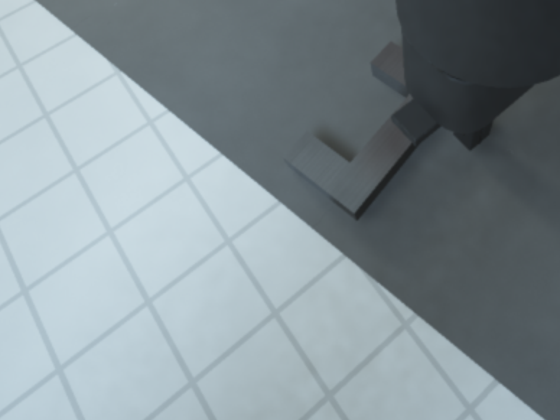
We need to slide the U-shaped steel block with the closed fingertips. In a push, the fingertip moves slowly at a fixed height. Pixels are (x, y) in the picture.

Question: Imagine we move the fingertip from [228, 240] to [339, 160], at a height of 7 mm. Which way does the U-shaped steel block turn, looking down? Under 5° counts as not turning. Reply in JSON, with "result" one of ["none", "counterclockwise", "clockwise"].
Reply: {"result": "none"}
